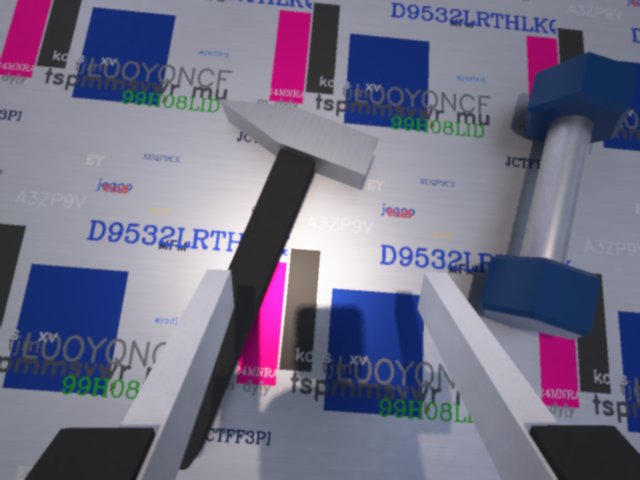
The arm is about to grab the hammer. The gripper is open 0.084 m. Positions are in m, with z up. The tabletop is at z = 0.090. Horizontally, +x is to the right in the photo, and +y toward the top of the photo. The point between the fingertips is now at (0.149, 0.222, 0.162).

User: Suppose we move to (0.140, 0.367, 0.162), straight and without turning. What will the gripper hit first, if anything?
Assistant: Nothing
